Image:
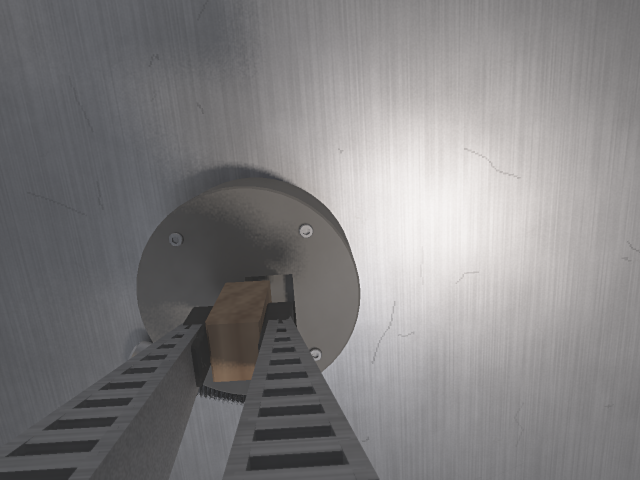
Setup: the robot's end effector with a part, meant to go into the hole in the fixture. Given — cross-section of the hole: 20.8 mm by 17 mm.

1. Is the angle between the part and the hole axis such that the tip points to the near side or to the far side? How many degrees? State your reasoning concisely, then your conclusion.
If it were straight, the part would be seen about 25° from end-on
It's seen about 26° from end-on
Its rear end leans 26 - 25 = 1° to the far side, so its tip points to the near side
So: near side, 1 degree

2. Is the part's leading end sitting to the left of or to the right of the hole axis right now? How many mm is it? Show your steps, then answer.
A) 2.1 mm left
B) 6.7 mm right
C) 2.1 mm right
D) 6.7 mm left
Tip at (250, 306), hole at (271, 302)
Gap along the axis ≈ 4.9 mm
Pushed straight in, it lands at (252, 300)
Its miss has a component of 18.5 px left
Scale that way ≈ 2.78 px/mm
Offset = 18.5 / 2.78 = 6.7 mm
So: D

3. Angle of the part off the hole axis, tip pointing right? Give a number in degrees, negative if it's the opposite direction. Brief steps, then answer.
Tip at (250, 306)
30 mm back along its center line: (236, 351)
If it were straight, that would be at (234, 349)
The difference has a component of 2.0 px right
At about 3.6 px/mm, that's 2.0 / 3.6 = 0.6 mm
Its rear end leans asin(0.6 / 30) = 1° that way, so its tip points left
So: -1

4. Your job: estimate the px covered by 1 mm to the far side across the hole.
2.6

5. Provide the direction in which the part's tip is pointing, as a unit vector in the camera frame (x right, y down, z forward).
[-0.03, -0.27, 0.96]

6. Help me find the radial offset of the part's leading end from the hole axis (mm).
6.8 mm
